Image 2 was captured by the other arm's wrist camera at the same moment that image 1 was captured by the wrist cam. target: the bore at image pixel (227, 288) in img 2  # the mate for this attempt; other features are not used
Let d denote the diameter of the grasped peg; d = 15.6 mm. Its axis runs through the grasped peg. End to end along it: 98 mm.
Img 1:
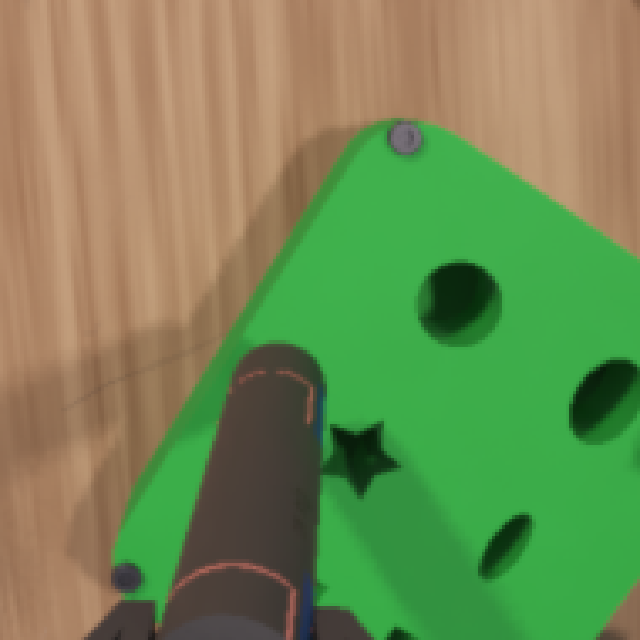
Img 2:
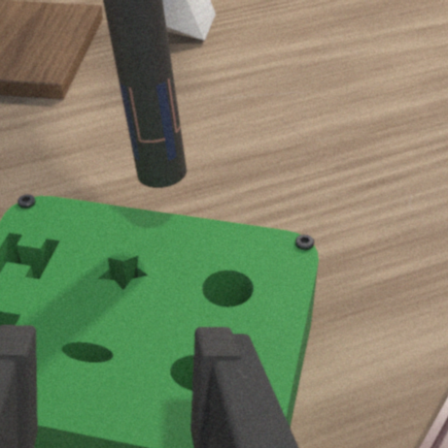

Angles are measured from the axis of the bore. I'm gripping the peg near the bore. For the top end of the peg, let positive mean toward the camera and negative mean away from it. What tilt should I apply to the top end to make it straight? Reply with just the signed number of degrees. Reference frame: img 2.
3
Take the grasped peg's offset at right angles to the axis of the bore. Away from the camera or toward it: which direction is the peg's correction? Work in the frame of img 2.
Toward the camera.
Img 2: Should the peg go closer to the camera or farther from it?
Closer
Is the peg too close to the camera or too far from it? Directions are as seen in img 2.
Too far
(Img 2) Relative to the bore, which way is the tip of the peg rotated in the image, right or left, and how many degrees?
Right, 5 degrees
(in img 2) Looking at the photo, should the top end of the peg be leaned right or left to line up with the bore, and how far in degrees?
Right, 5°
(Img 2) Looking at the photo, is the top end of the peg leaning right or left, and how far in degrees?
Left, 5°
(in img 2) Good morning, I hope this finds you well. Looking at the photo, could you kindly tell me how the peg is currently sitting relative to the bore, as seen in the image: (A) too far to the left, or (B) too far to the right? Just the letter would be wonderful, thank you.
A
